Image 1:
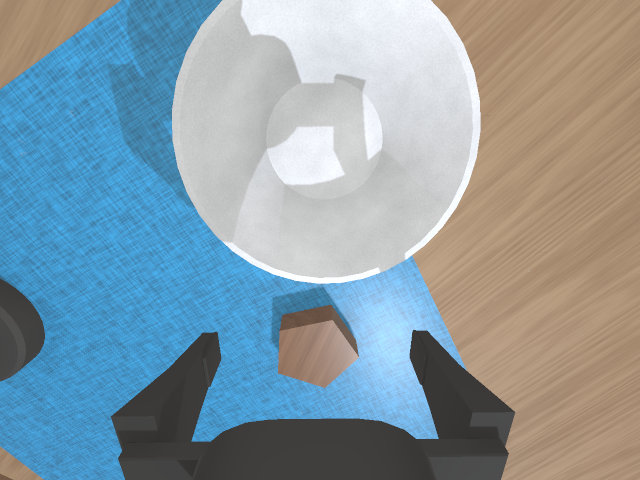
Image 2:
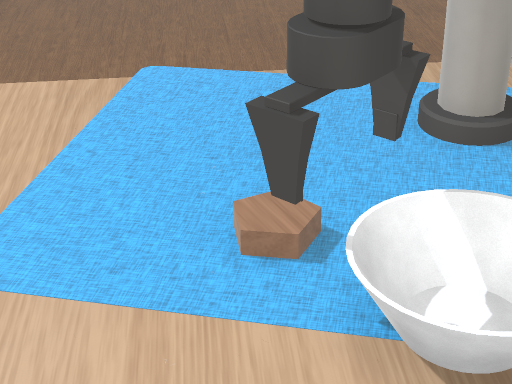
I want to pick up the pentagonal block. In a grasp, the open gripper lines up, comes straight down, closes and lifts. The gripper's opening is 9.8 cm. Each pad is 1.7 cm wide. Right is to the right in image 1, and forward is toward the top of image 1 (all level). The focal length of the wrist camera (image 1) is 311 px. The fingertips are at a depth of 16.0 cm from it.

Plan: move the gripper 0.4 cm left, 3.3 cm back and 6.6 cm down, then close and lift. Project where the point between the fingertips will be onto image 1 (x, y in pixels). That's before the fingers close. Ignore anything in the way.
[310, 320]

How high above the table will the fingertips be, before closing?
0.7 cm

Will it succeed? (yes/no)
yes

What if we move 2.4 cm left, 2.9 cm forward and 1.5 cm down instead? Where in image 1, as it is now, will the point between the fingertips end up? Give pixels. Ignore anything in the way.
[269, 280]

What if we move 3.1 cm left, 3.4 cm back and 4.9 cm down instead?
[271, 337]

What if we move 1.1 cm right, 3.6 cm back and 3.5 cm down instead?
[333, 354]

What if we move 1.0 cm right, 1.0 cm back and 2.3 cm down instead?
[333, 332]

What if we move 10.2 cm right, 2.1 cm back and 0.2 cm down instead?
[502, 371]

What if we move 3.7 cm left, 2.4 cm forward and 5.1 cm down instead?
[257, 261]

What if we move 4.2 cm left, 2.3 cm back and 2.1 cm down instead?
[246, 352]

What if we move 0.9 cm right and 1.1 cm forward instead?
[332, 326]
